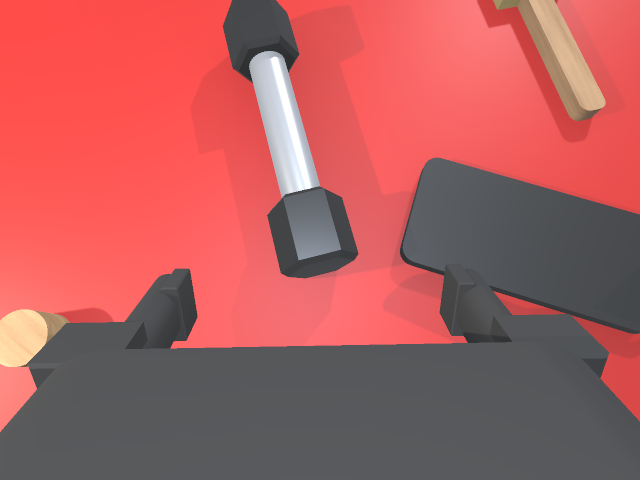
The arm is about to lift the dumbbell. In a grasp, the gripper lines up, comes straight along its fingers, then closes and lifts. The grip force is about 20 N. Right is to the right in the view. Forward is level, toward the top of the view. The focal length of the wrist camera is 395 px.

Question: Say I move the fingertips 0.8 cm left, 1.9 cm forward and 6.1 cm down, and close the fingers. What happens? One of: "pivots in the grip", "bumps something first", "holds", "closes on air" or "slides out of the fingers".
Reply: slides out of the fingers
